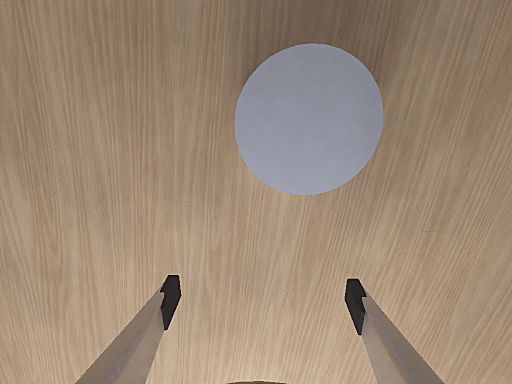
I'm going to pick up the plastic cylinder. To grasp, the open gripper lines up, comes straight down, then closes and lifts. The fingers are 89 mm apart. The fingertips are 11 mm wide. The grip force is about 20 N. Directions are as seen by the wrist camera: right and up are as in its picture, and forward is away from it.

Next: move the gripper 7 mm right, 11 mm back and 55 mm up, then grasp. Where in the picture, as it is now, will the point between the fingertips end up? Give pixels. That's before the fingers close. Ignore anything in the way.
[276, 185]

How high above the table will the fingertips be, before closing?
19 mm

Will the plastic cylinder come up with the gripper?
No
